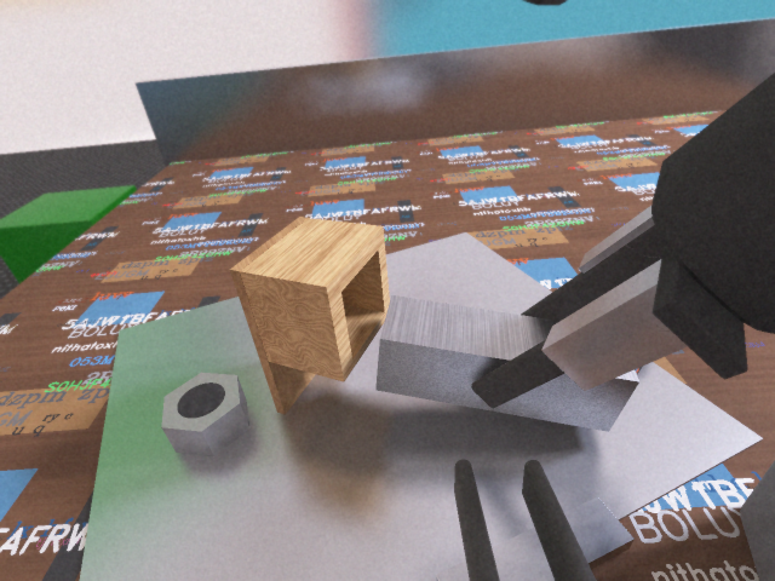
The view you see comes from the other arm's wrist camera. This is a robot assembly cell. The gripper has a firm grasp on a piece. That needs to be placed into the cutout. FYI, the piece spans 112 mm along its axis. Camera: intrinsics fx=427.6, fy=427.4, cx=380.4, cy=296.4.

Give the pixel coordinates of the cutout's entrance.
(365, 303)

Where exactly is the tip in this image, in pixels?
(383, 341)

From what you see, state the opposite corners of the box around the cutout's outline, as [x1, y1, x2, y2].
[341, 249, 384, 359]

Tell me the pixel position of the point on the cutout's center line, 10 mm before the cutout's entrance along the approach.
(384, 307)

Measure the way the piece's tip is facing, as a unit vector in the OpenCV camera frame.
[-0.98, -0.15, 0.10]

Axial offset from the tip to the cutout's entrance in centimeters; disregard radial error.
0.77 cm

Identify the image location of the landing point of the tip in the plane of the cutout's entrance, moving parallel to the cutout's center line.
(370, 338)

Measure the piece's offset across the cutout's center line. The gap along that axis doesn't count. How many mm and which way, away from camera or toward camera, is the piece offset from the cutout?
14.4 mm away from the camera.

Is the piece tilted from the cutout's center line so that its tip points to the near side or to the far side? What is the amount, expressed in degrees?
near side, 16.2°

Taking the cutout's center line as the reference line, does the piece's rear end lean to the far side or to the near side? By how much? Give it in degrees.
far side, 16.2°

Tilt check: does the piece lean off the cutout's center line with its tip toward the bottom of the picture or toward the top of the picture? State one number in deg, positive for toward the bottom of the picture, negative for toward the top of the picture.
2.4

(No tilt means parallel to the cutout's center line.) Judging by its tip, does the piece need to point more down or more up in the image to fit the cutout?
up

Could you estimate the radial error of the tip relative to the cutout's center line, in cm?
2.21 cm
